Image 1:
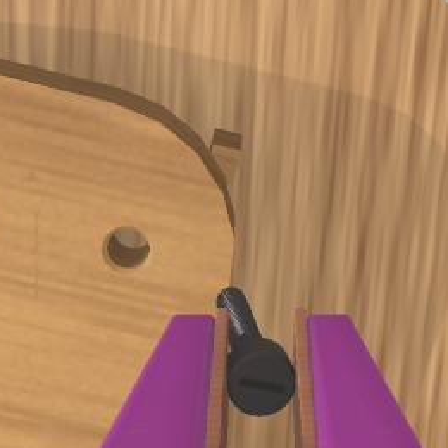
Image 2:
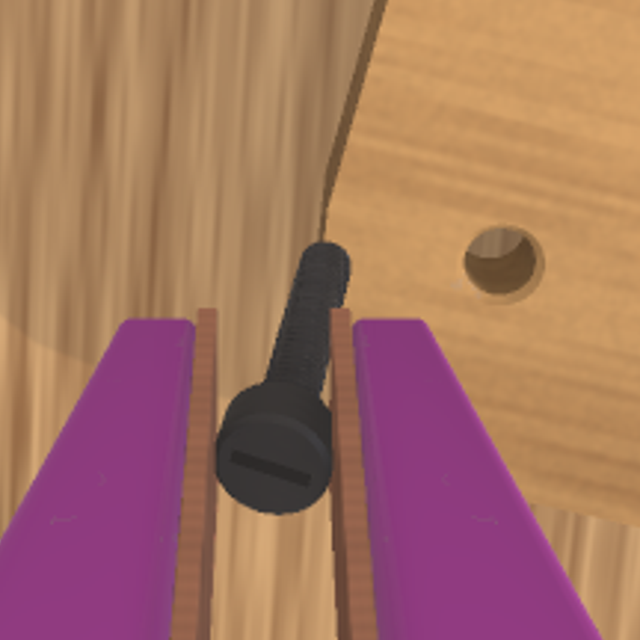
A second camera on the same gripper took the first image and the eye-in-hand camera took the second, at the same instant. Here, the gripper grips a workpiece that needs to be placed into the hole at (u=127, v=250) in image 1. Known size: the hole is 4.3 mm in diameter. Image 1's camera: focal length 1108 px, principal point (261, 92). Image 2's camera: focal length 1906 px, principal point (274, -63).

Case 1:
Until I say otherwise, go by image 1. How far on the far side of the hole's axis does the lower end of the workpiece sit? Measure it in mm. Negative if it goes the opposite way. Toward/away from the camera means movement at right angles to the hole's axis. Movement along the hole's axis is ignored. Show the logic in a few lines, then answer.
Image 1: leading end at (230, 300), hole at (127, 250)
Image 2: leading end at (326, 262), hole at (500, 265)
Let g be the gap along the axis, d the offset away from image 1's camera, and s the offset to the right in image 1
s ≈ 10.9 mm
In image 1 it looks 2.1 mm out along the axis: 0.41 g + 0.9 d - 0.1 s = 2.1
In image 2 it looks -2.5 mm out along the axis: 0.44 g - 0.81 d - 0.38 s = -2.5
Solving: g = 5.6 mm, d = 1.0 mm
Answer: +1.0

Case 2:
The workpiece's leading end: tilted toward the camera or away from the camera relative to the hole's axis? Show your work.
Leading end at (230, 300)
10 mm back along its center line: (245, 341)
If it were straight, that would be at (227, 351)
The difference has a component of 12.1 px toward the camera
At about 10.25 px/mm, that's 12.1 / 10.25 = 1.2 mm
Its back end leans asin(1.2 / 10) = 7° that way, so its leading end points away from the camera
Answer: Away

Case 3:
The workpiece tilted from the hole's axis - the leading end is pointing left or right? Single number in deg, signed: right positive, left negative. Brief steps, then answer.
Leading end at (230, 300)
10 mm back along its center line: (245, 341)
If it were straight, that would be at (227, 351)
The difference has a component of 16.3 px right
At about 11.3 px/mm, that's 16.3 / 11.3 = 1.4 mm
Its back end leans asin(1.4 / 10) = 8° that way, so its leading end points left
Answer: -8

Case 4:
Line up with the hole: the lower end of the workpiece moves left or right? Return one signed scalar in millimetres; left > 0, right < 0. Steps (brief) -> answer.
Leading end at (230, 300), hole at (127, 250)
Gap along the axis ≈ 5.6 mm
Pushed straight in, it lands at (232, 276)
Its miss has a component of 107.0 px right
Scale that way ≈ 9.86 px/mm
Offset = 107.0 / 9.86 = 10.9 mm
Answer: +10.9

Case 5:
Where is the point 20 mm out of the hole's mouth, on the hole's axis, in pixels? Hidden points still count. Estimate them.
(100, 346)

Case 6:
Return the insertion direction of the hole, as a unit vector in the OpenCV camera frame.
[0.00, -0.27, 0.96]

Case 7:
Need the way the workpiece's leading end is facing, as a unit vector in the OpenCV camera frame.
[-0.16, -0.17, 0.97]

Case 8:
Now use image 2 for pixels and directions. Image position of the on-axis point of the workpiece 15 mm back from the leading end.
(284, 418)

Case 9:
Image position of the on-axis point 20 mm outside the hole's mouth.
(547, 440)

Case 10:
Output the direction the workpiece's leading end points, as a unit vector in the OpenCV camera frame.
[0.16, -0.35, 0.92]

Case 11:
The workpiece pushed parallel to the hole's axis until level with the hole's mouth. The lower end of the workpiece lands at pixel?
(323, 221)

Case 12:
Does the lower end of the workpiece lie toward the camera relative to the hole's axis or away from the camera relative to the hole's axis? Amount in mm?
Toward, 4.6 mm

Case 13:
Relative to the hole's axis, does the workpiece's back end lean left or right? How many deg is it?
Left, 10°
